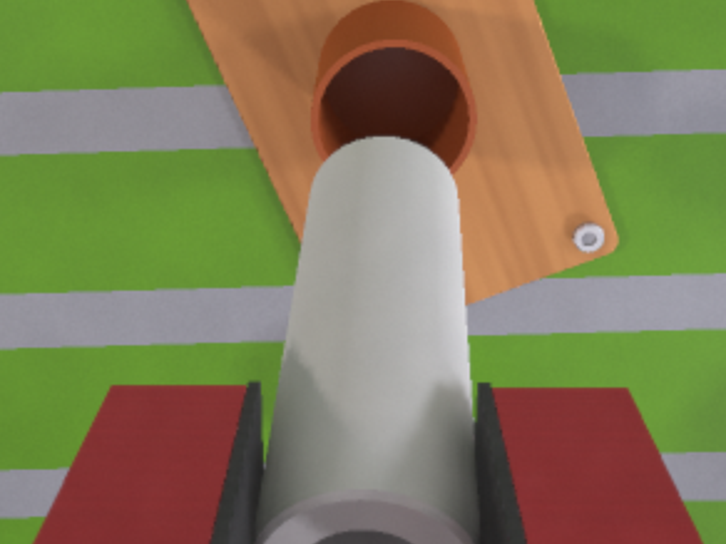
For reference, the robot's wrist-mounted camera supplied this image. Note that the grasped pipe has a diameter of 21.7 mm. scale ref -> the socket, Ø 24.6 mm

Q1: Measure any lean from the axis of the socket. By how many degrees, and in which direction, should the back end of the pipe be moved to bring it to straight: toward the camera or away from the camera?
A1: 7.3°, toward the camera

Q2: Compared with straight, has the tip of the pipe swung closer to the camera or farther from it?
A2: closer

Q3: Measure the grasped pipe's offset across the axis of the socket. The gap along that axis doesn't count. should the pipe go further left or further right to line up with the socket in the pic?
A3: further right

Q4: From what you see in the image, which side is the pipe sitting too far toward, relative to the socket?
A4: The left

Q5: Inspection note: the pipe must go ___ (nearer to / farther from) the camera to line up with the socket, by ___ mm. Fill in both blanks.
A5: Nearer to, 5.3 mm

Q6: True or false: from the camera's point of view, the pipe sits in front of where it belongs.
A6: False

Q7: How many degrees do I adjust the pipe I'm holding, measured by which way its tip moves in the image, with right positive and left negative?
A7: -2.2°

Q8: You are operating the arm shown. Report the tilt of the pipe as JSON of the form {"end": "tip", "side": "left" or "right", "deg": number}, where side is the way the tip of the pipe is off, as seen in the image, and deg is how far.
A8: {"end": "tip", "side": "right", "deg": 2.2}

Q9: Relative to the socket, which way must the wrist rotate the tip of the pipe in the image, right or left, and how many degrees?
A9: Left, 2.2 degrees
